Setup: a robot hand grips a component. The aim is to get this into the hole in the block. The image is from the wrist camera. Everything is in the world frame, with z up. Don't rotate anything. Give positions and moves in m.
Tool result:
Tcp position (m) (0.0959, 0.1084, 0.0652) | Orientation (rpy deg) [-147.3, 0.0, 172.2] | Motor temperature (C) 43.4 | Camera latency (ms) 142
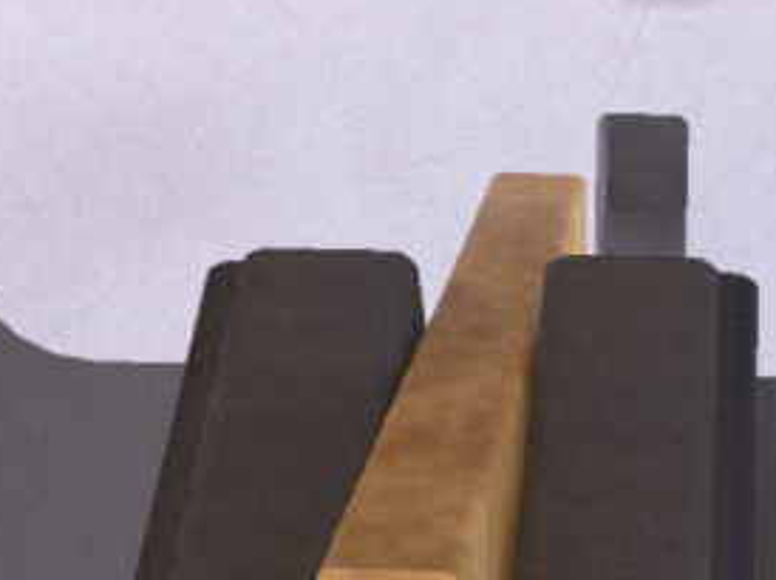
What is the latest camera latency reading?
142 ms
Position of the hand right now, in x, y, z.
(0.0959, 0.1084, 0.0652)
